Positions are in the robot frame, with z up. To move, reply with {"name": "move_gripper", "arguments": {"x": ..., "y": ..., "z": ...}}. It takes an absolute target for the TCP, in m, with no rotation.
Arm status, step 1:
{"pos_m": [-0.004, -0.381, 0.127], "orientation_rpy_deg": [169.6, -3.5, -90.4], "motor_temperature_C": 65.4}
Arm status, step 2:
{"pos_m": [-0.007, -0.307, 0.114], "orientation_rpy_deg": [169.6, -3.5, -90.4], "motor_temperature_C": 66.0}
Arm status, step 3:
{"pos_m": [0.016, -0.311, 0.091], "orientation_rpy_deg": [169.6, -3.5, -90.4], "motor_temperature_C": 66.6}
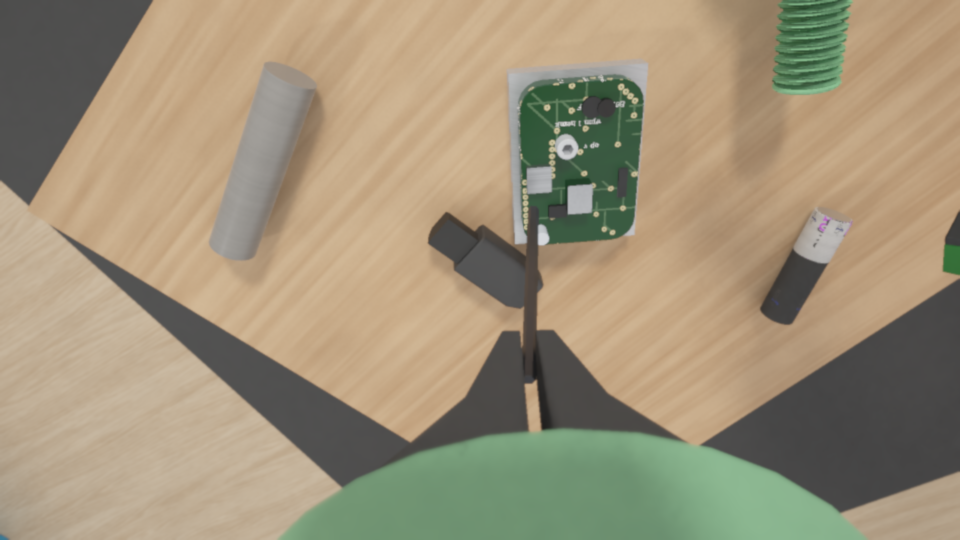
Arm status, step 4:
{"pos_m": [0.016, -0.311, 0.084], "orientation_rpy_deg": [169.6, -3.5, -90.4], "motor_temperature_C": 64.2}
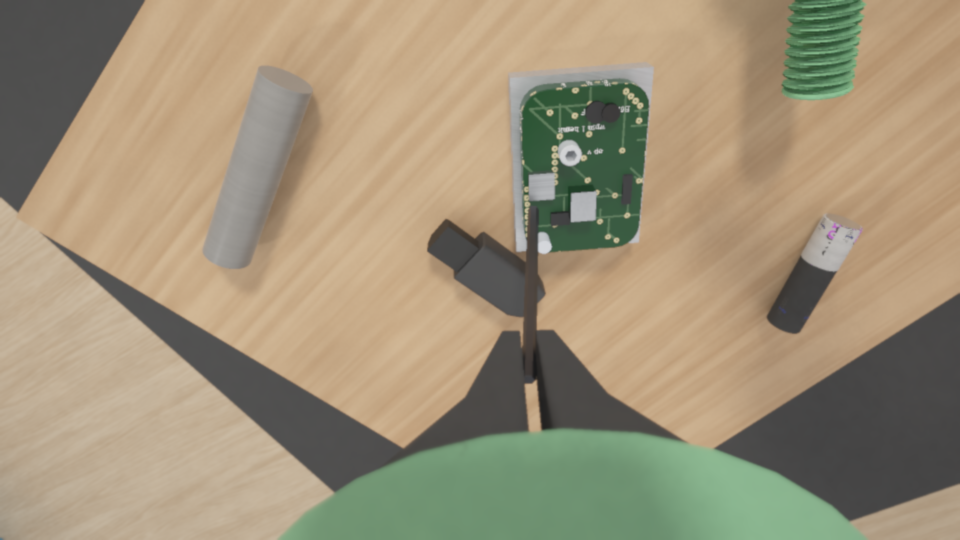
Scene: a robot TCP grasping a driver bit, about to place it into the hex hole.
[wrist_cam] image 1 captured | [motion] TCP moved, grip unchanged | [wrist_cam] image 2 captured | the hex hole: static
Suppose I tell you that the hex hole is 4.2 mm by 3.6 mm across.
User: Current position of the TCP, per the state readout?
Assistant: [0.016, -0.311, 0.084]
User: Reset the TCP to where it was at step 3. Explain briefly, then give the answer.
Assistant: Now at [0.016, -0.311, 0.084]
Move by [0.000, 0.000, 0.007]
x: 0.016 + 0.000 = 0.016
y: -0.311 + 0.000 = -0.311
z: 0.084 + 0.007 = 0.091
=> {"name": "move_gripper", "arguments": {"x": 0.016, "y": -0.311, "z": 0.091}}
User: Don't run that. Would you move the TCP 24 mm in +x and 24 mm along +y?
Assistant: {"name": "move_gripper", "arguments": {"x": 0.040, "y": -0.287, "z": 0.084}}
